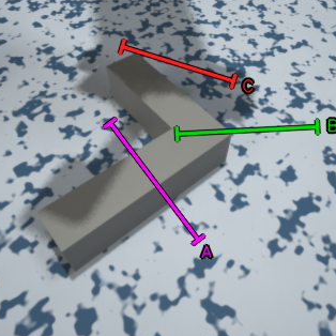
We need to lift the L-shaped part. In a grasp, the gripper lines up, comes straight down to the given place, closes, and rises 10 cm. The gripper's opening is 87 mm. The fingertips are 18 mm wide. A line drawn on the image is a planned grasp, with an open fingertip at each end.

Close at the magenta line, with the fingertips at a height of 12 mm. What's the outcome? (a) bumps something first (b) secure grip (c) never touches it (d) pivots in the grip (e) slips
b
